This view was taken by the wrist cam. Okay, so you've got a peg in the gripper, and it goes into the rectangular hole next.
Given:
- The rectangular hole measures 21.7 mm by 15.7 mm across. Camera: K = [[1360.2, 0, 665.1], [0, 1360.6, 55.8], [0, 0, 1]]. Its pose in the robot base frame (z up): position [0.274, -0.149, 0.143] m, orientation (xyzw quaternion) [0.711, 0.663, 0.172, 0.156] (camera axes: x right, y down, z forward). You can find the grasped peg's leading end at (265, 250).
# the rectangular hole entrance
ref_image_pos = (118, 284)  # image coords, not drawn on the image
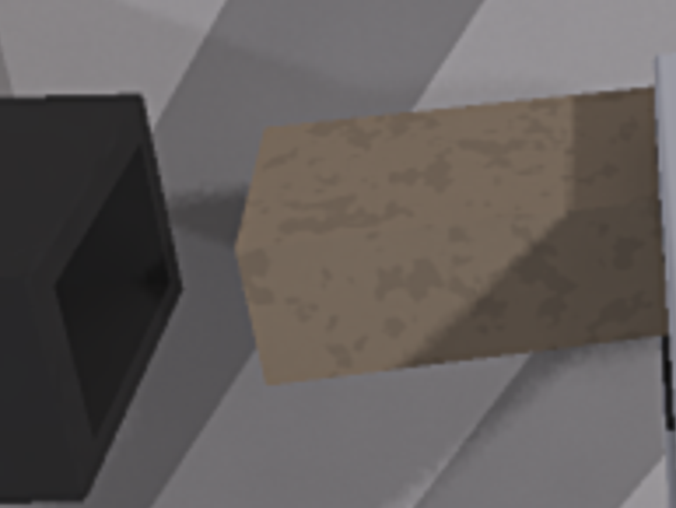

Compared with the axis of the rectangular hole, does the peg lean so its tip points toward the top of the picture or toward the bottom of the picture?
Down
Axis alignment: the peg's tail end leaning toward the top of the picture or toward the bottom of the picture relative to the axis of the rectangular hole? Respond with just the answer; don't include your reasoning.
Up
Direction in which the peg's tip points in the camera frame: [-0.99, 0.10, -0.11]
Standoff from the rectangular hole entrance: 11.1 mm
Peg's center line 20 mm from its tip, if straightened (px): (487, 244)
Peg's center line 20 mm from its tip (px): (487, 225)
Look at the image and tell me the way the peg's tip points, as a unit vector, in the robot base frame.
[-0.02, -0.99, 0.11]
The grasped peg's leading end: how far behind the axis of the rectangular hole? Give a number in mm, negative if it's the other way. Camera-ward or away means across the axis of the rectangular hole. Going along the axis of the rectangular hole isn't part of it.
5.1
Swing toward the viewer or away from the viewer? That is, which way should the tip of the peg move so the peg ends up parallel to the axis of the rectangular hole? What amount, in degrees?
Away, 4°
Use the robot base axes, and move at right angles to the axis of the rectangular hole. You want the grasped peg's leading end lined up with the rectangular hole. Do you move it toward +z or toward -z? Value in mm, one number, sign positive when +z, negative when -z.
5.6
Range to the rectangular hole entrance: 12.8 cm
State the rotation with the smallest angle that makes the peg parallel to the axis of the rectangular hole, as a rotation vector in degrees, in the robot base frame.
[6, 0, -2]
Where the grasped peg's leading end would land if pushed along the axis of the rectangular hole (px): (140, 254)
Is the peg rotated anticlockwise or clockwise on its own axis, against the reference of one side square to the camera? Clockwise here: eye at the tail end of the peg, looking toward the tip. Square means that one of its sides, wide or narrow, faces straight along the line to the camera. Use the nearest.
Anticlockwise
